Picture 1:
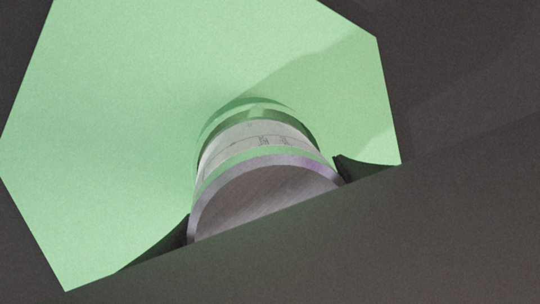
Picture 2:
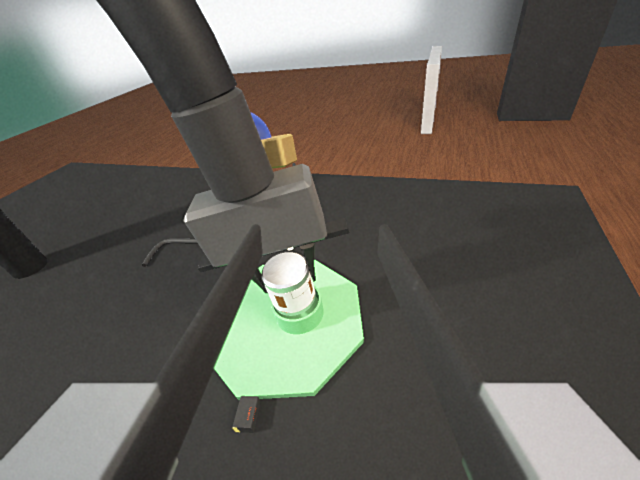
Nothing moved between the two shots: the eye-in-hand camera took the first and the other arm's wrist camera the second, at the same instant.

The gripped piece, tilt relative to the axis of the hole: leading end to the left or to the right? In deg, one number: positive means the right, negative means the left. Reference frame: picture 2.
2
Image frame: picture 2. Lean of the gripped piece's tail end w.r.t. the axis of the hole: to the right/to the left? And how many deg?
2 degrees left
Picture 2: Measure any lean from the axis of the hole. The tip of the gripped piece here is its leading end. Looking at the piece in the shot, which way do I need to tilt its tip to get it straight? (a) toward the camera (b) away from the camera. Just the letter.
a
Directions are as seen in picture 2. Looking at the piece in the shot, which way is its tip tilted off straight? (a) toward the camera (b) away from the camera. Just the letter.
b
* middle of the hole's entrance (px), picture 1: (261, 171)
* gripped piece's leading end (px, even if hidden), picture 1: (258, 173)
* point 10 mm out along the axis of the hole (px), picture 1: (264, 179)
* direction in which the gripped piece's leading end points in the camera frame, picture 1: [-0.12, -0.31, 0.94]
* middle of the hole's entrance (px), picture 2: (296, 299)
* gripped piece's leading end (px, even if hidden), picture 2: (294, 298)
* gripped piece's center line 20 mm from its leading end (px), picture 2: (290, 286)
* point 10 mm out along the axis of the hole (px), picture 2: (294, 293)
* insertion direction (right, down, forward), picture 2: [0.12, 0.76, 0.64]
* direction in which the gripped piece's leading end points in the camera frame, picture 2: [0.15, 0.72, 0.67]
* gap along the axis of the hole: 2.4 mm
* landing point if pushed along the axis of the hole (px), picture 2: (295, 299)
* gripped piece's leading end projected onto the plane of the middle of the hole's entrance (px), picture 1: (258, 172)
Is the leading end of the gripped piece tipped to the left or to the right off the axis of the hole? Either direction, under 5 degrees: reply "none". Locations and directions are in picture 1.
none
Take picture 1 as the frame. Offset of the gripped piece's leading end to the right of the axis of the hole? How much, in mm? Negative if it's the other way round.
-1.1
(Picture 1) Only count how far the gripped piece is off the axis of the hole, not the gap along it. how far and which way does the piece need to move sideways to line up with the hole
1.1 mm right
